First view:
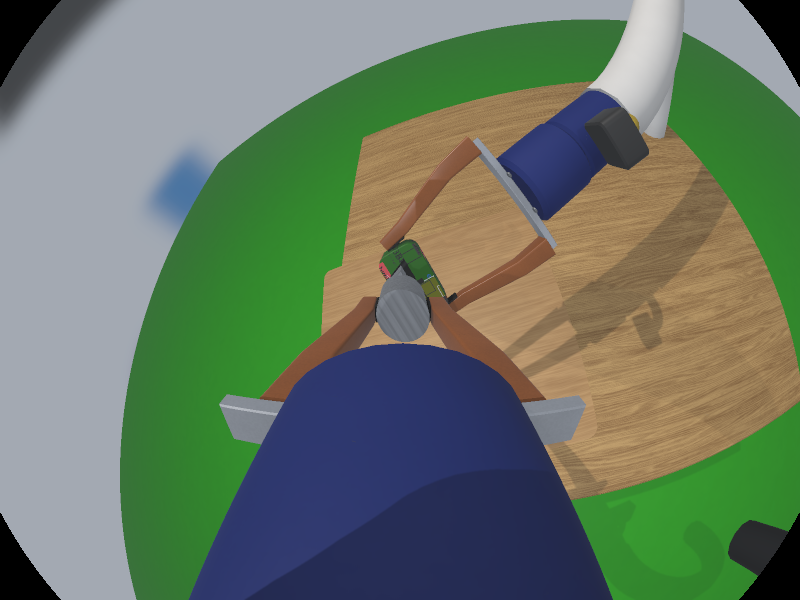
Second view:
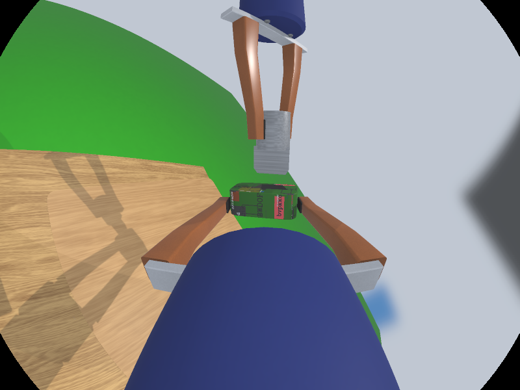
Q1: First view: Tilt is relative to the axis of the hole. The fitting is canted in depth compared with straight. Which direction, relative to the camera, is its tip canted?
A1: Away from the camera
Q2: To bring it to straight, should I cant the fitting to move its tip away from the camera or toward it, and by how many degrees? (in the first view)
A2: Tip toward the camera, 2°
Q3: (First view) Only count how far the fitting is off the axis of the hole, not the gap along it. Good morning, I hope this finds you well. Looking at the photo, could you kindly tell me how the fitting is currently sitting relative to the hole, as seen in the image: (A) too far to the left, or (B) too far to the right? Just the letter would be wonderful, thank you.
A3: A
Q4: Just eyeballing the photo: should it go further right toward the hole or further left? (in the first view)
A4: It should go further right.
